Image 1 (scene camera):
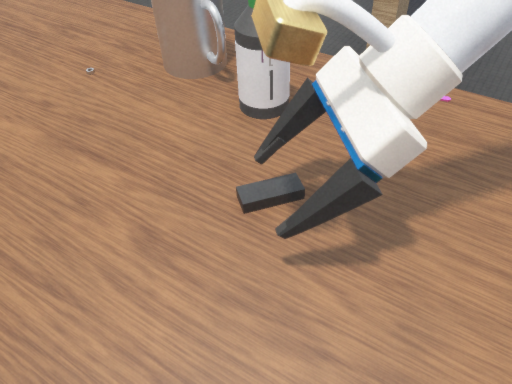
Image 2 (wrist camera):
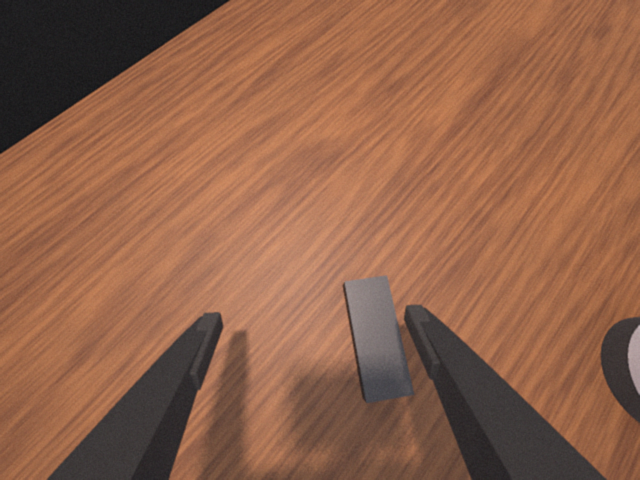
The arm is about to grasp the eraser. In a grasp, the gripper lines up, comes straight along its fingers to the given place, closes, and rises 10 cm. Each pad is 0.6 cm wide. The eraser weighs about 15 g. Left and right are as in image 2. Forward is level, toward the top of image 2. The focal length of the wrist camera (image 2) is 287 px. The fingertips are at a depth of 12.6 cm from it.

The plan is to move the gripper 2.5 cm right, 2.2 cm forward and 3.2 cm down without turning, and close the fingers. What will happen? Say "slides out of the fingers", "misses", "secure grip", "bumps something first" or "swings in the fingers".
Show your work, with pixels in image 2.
Open fingertips: (288, 282) and (427, 277)
Their height above the table: 0.7 cm
Way in: clear.
The fingers overlap it by 1.2 cm from their tips.
Width at the pads: 2.5 cm
Once gripped, the pads press on it about 5° from head-on.
Weight: about 15 g
Center of mass: (375, 334)
The pads can hold that.
Answer: secure grip

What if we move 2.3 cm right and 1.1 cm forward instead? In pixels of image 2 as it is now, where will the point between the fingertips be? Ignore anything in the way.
(365, 290)
